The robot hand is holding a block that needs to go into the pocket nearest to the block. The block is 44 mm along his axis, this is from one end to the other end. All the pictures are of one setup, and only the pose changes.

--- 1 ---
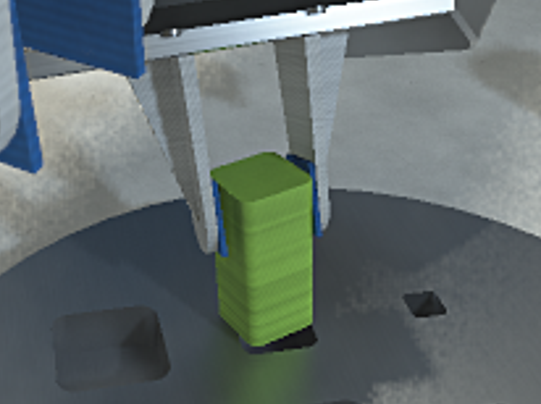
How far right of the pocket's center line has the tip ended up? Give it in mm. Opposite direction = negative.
-2.2
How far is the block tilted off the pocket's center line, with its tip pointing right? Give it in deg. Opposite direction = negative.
6
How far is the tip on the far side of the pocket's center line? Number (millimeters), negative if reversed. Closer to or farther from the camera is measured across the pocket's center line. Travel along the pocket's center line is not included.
1.0
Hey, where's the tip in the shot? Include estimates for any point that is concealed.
(265, 316)
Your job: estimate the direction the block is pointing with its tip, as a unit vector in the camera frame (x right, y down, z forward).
[0.06, 0.81, 0.58]
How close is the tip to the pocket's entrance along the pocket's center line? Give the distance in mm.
1.9 mm

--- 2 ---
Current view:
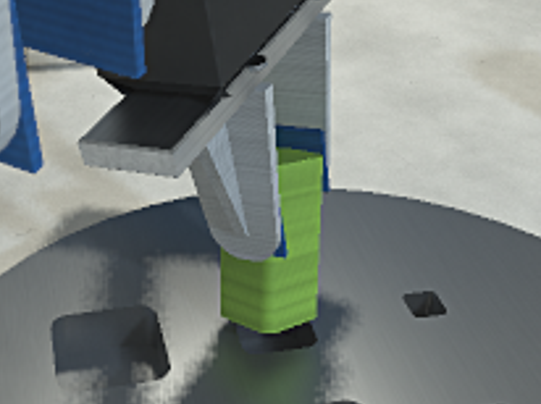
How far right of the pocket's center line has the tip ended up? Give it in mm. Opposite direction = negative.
-1.6
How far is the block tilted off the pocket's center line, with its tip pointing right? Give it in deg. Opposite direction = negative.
4
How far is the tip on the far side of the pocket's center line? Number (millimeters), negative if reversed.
-1.5
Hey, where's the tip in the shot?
(267, 315)
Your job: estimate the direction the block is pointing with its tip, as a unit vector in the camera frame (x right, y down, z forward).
[0.00, 0.94, 0.34]
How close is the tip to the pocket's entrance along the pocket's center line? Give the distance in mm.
4.6 mm

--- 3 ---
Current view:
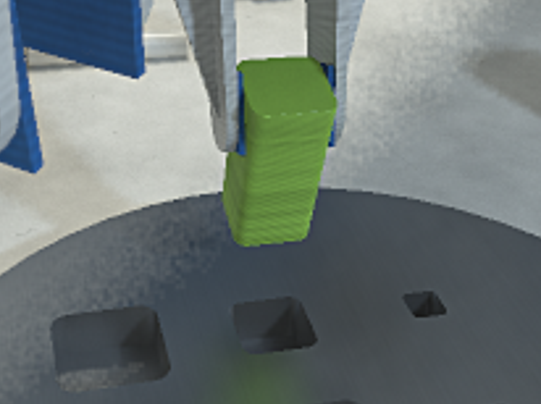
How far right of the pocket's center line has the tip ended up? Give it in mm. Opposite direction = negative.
-4.9
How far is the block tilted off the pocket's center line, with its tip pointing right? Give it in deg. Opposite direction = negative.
-4
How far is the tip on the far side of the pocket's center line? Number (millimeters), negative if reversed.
14.6
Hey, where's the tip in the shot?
(264, 215)
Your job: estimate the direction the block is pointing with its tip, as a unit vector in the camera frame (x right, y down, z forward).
[-0.08, 0.62, 0.78]
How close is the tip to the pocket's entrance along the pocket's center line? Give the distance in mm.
25.9 mm

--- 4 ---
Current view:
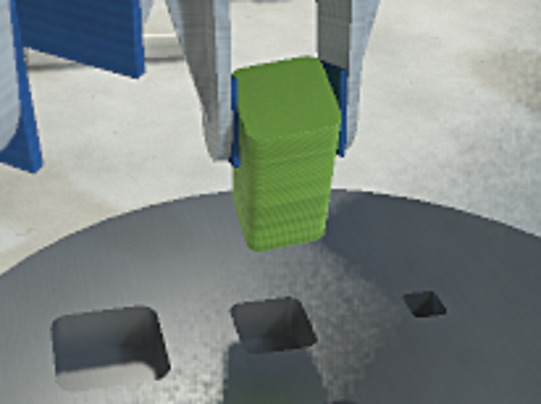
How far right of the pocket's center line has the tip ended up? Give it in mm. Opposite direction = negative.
-1.4
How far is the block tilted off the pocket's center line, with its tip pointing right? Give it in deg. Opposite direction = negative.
1
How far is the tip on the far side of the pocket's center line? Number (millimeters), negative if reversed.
4.6
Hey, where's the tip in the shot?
(277, 213)
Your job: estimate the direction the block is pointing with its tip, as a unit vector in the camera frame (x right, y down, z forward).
[0.02, 0.49, 0.87]
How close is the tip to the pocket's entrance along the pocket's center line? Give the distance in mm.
33.9 mm

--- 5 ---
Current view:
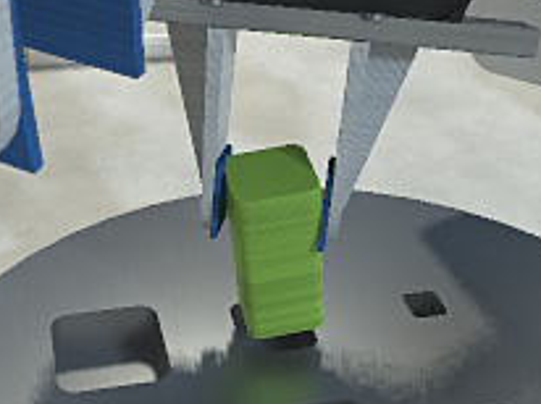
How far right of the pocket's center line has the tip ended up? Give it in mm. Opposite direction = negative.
1.6
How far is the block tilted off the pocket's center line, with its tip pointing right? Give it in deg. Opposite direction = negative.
7
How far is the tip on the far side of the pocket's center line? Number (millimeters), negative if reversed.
-2.0
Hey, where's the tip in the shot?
(280, 307)
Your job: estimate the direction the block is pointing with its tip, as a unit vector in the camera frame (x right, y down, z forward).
[0.10, 0.74, 0.66]
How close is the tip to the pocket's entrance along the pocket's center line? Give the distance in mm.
8.2 mm

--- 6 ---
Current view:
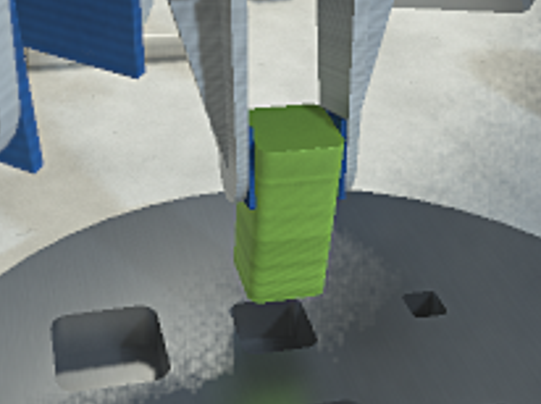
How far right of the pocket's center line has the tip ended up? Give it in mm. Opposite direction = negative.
0.0
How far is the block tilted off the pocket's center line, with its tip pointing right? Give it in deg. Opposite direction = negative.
0
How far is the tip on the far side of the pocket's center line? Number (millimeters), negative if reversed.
0.0
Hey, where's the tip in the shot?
(277, 274)
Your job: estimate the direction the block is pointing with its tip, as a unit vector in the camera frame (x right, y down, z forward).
[-0.03, 0.77, 0.64]
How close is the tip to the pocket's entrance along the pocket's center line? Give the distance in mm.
17.8 mm

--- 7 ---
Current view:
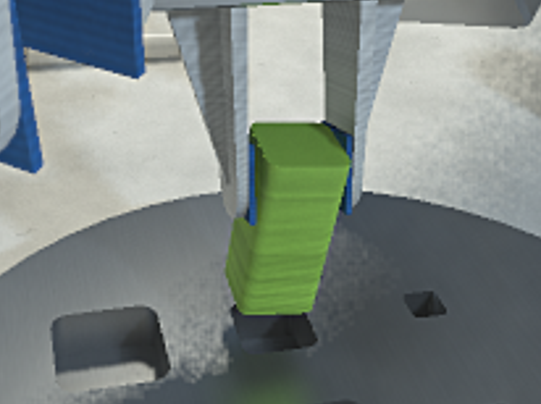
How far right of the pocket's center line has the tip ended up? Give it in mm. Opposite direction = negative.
-2.2
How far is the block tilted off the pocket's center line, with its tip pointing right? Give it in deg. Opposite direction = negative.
-6
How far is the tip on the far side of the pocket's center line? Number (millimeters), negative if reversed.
-1.9
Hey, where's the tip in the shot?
(267, 288)
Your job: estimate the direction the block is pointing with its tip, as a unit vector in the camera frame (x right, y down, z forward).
[-0.14, 0.77, 0.62]
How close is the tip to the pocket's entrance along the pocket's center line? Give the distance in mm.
14.2 mm

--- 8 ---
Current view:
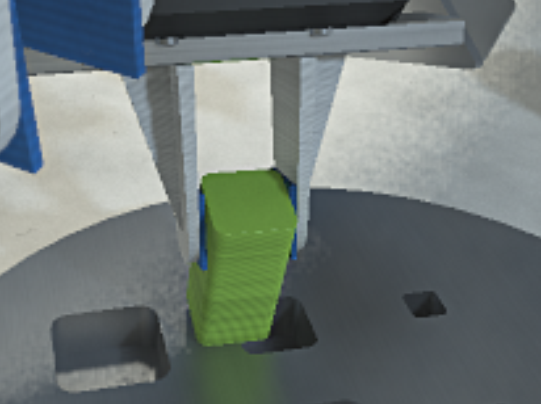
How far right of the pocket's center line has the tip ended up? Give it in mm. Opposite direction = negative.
-12.6
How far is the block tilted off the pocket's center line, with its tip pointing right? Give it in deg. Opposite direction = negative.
-5
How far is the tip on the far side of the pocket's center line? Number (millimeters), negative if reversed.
0.7
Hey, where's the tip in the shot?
(227, 313)
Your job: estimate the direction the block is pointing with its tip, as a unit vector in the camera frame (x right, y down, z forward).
[-0.11, 0.64, 0.76]
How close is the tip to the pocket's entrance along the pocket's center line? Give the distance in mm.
2.3 mm
